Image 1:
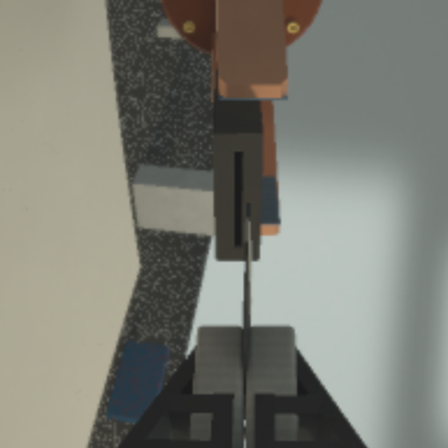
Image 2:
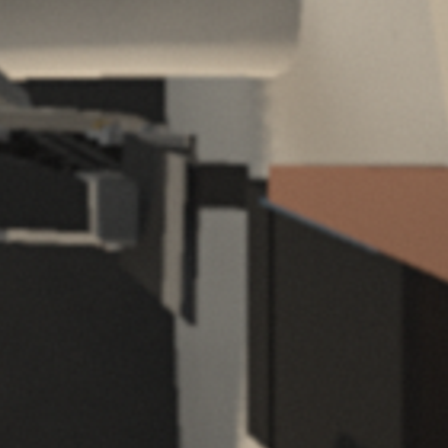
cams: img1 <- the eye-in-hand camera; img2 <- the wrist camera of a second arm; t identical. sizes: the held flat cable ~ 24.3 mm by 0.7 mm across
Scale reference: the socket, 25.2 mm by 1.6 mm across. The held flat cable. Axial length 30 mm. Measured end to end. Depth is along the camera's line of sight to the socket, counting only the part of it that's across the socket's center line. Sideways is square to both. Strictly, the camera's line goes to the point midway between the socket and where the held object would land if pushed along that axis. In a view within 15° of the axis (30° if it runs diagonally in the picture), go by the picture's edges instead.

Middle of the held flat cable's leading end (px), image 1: (249, 255)
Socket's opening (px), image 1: (237, 202)
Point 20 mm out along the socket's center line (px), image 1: (239, 268)
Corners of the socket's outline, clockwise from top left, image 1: (234, 151), (242, 151), (241, 246), (234, 246)
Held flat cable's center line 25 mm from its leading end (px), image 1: (246, 363)
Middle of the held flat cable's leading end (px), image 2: (196, 245)
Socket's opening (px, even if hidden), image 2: (284, 307)
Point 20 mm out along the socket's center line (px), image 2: (205, 260)
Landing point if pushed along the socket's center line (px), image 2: (270, 288)
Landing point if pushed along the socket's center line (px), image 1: (246, 192)

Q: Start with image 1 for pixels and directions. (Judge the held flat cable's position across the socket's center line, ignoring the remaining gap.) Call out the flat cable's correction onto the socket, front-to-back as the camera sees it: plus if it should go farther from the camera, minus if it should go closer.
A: +2.4 mm

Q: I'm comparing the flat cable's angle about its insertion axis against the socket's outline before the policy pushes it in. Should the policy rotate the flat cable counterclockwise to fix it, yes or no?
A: No.

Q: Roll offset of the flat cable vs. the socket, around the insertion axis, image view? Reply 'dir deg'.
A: ccw 1.7

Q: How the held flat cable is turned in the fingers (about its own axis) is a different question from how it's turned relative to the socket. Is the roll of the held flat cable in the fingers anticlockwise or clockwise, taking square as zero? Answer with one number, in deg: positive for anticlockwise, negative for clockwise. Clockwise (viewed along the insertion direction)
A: 0.0

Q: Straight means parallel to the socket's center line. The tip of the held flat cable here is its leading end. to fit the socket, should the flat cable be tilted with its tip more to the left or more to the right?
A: left

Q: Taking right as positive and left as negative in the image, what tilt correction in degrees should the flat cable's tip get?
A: -3.1°
